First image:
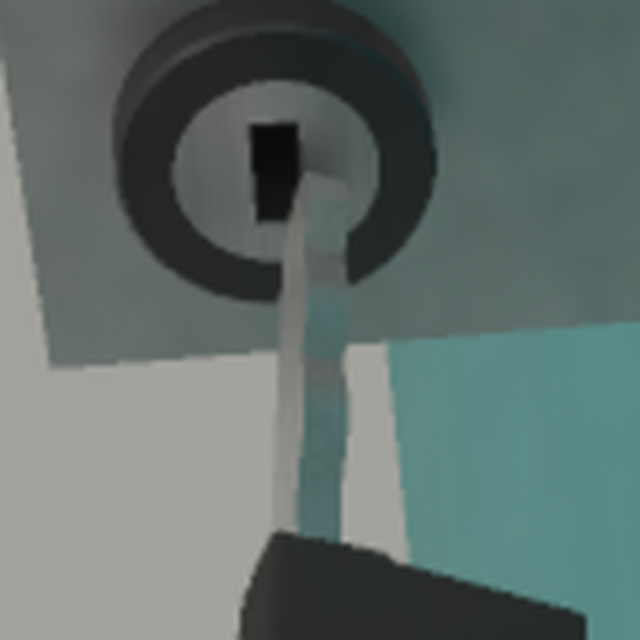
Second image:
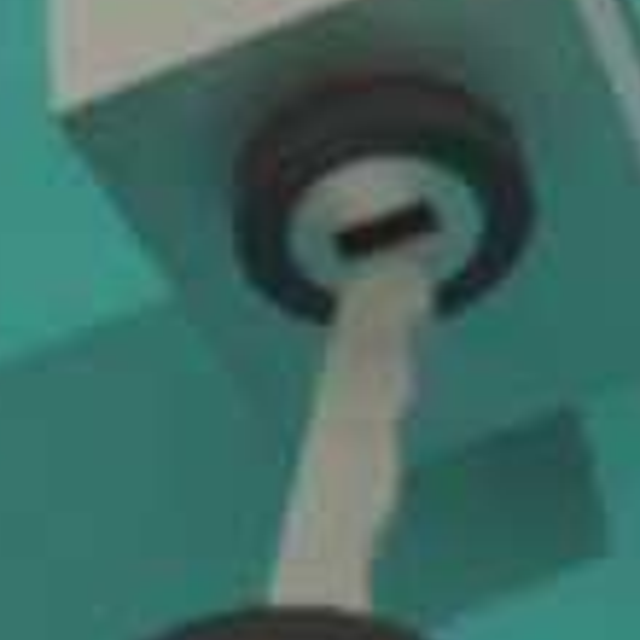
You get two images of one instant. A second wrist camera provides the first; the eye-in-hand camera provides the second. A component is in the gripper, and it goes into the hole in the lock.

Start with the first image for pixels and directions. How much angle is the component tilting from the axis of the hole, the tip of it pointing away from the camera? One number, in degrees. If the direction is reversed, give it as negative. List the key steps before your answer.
Tip at (320, 187)
20 mm back along its center line: (311, 452)
If it were straight, that would be at (348, 386)
The difference has a component of 69.1 px away from the camera
At about 14.55 px/mm, that's 69.1 / 14.55 = 4.7 mm
Its rear end leans asin(4.7 / 20) = 14° that way, so its tip points toward the camera
Final answer: -14

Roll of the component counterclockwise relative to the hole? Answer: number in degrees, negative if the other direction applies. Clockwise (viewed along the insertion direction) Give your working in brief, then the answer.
Across its tip, its midline runs from (300, 182) to (340, 192)
Matched to the hole, that would run from (299, 187) to (341, 187)
So it's rolled about 21° clockwise
Final answer: -21

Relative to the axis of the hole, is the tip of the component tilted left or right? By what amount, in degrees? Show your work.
Tip at (320, 187)
20 mm back along its center line: (311, 452)
If it were straight, that would be at (348, 386)
The difference has a component of 44.8 px left
At about 18.18 px/mm, that's 44.8 / 18.18 = 2.5 mm
Its rear end leans asin(2.5 / 20) = 7° that way, so its tip points right
Final answer: right, 7°

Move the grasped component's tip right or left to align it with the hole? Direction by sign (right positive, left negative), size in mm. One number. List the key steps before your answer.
Tip at (320, 187), hole at (277, 173)
Gap along the axis ≈ 1.8 mm
Pushed straight in, it lands at (318, 171)
Its miss has a component of 41.3 px right
Scale that way ≈ 16.46 px/mm
Offset = 41.3 / 16.46 = 2.5 mm
Final answer: -2.5
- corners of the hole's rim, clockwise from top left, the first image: (247, 123), (298, 120), (305, 220), (256, 224)
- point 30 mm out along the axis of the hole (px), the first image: (312, 484)
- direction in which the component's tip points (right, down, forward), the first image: [-0.02, -0.83, 0.56]
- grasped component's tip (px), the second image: (401, 274)
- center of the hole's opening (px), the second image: (385, 230)
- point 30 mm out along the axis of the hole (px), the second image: (446, 595)
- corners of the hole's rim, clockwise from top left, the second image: (326, 233), (428, 196), (444, 227), (344, 263)
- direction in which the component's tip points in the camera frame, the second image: [0.13, -0.78, 0.61]
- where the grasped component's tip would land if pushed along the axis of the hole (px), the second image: (398, 255)
